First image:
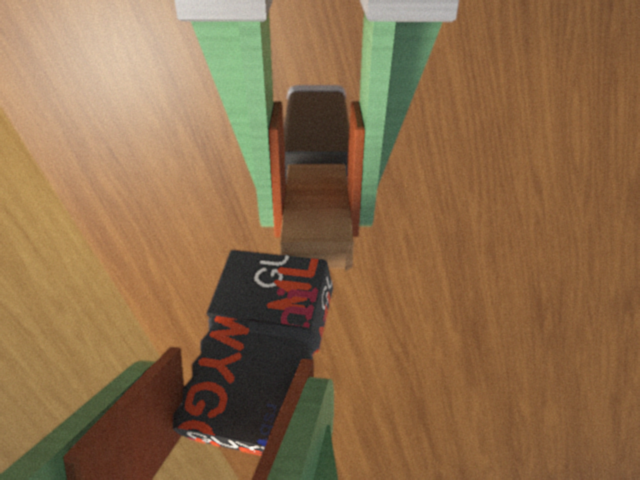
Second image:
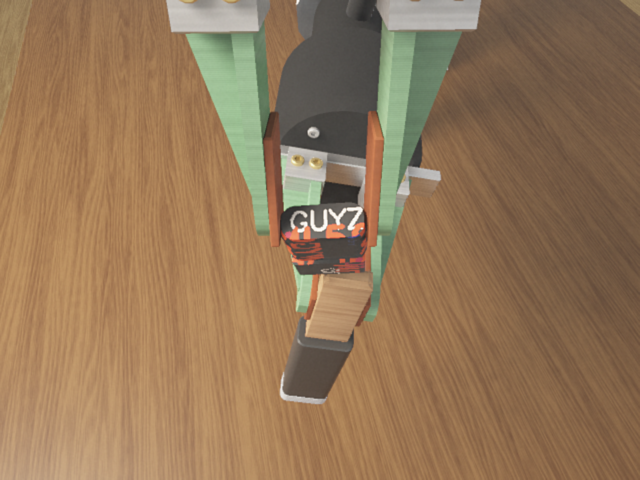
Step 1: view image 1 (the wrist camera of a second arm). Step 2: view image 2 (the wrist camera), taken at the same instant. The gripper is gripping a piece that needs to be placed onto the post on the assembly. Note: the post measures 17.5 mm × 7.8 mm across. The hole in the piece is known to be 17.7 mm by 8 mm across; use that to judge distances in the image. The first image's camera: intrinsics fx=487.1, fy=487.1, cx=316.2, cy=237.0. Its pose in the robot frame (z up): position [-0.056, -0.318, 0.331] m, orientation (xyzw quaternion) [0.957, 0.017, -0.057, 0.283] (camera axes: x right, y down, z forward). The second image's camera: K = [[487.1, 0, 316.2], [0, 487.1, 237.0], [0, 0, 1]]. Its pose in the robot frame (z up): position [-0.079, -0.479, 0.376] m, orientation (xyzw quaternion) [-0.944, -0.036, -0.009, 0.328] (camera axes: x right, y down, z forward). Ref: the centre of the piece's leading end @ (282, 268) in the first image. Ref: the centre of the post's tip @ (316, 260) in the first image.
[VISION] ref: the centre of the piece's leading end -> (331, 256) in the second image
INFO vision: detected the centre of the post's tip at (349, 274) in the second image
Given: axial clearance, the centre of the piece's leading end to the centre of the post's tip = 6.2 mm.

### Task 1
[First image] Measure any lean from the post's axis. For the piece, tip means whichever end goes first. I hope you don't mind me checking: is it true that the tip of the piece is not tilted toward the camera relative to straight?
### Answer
No
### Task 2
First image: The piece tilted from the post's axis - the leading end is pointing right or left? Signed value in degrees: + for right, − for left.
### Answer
11
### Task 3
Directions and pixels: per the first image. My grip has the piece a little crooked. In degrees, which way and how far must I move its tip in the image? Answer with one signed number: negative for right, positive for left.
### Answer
11°
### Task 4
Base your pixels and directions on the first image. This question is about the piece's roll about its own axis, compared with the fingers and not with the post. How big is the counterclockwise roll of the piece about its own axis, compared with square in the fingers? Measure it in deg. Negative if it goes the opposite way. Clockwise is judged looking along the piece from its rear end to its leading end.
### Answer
2
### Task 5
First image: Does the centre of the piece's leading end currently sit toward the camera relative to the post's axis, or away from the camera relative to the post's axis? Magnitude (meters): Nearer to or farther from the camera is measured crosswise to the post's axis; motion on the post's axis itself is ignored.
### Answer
0.0019 m toward
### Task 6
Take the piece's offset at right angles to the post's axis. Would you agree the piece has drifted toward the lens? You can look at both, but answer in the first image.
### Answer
Yes
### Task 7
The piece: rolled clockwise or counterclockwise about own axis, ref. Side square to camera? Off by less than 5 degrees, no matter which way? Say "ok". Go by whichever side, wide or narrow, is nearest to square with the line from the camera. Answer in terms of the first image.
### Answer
Counterclockwise
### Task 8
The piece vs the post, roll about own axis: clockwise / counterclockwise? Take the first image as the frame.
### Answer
Counterclockwise
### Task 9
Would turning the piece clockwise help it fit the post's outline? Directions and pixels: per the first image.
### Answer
Yes.
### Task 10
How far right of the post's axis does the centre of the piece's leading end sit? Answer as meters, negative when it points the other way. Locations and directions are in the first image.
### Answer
-0.0077
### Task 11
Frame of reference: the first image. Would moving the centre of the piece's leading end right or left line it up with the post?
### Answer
Right
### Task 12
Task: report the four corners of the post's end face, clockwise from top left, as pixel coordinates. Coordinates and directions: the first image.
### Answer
(281, 248), (351, 248), (350, 271), (282, 271)
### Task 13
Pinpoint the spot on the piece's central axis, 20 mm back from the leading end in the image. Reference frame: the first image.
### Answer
(257, 352)
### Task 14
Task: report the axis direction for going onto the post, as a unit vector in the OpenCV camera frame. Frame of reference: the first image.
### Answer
[0.00, -0.56, 0.83]
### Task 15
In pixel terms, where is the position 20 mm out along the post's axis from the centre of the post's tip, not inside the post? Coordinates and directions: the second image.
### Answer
(363, 240)
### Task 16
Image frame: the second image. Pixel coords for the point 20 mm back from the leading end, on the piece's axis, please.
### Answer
(327, 239)
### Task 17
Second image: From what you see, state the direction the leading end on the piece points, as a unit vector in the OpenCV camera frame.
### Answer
[0.09, 0.28, 0.96]
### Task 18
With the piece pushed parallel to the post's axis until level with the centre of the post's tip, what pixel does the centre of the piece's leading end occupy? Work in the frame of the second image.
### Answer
(328, 266)
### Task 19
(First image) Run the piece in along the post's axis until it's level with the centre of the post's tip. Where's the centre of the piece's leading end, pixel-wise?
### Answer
(284, 252)
